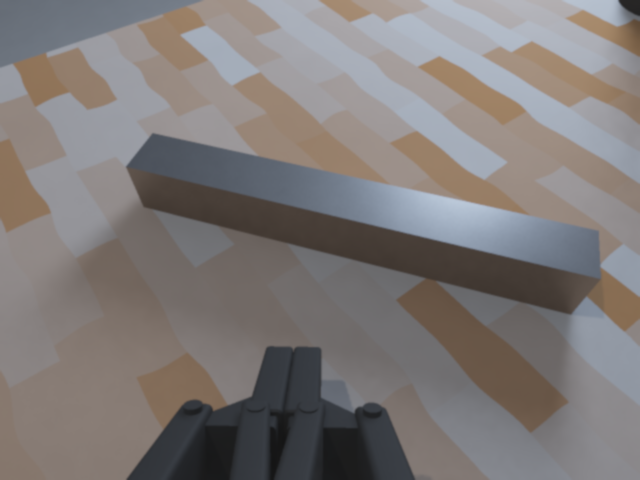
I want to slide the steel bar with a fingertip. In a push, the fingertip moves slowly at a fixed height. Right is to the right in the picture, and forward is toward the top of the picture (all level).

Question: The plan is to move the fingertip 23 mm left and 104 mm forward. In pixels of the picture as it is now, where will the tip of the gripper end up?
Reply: [251, 152]

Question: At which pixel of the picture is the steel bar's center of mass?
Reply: [347, 217]

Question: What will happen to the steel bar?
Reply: It slides, and turns clockwise by about 20° (seen from above).
